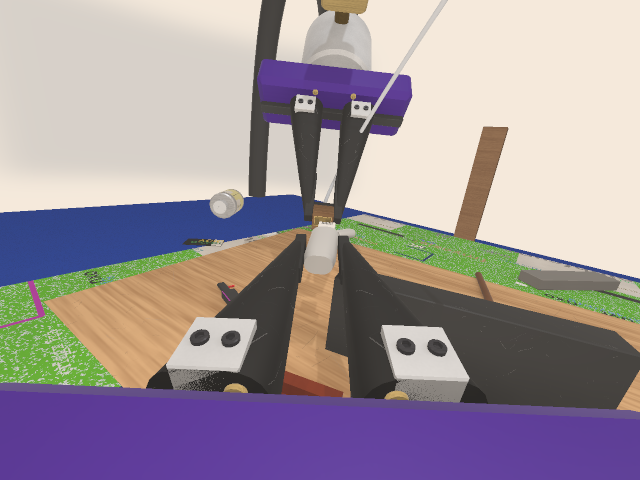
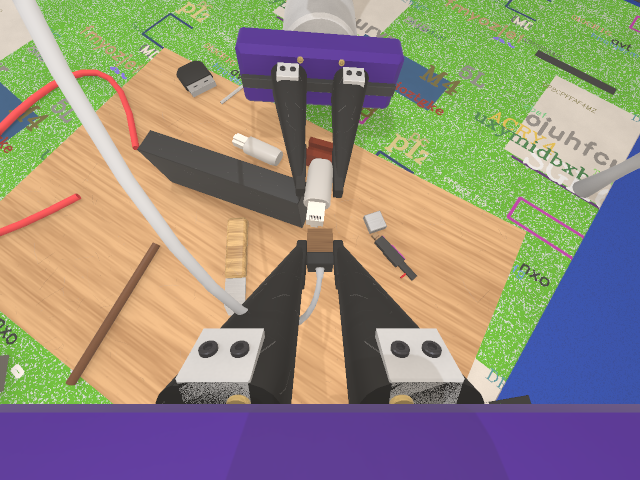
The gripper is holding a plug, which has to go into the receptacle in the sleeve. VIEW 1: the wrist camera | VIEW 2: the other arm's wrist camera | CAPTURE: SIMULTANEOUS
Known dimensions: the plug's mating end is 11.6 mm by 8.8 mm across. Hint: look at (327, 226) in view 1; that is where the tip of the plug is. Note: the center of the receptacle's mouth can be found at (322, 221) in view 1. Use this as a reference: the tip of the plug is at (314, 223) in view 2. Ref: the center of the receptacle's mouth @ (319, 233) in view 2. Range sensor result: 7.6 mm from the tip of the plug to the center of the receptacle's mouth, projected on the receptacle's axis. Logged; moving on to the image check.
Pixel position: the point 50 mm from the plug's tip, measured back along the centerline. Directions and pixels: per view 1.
(318, 263)

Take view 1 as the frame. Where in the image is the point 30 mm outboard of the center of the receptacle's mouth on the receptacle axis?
(321, 238)

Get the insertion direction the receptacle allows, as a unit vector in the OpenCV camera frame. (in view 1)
[0.02, -0.43, 0.90]

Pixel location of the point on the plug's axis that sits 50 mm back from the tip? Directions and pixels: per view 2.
(321, 166)

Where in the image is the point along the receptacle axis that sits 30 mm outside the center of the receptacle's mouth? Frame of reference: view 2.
(319, 194)

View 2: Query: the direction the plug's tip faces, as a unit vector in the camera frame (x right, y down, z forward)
[-0.09, 0.88, -0.46]

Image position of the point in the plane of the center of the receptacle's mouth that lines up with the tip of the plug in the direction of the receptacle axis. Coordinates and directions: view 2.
(314, 233)

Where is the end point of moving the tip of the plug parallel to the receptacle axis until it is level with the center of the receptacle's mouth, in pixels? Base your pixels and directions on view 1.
(327, 222)

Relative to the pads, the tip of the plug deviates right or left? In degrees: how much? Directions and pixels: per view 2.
Left, 5 deg

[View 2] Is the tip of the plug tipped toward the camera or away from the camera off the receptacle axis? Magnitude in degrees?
Toward, 3 deg

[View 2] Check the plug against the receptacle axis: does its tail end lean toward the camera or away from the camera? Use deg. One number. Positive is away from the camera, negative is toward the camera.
3

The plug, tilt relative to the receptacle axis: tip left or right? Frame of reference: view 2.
Left

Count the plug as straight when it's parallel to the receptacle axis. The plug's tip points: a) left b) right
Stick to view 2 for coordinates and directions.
a
